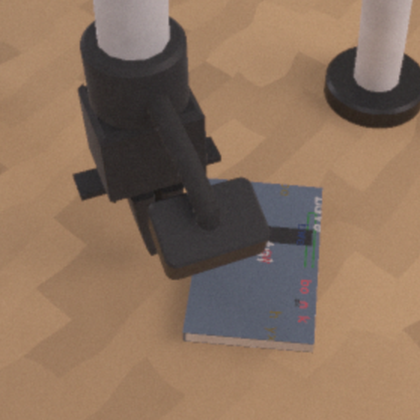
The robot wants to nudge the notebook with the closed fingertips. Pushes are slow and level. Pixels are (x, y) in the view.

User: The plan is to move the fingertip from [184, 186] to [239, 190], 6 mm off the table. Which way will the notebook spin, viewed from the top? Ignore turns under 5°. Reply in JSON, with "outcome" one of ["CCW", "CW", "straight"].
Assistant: {"outcome": "CW"}
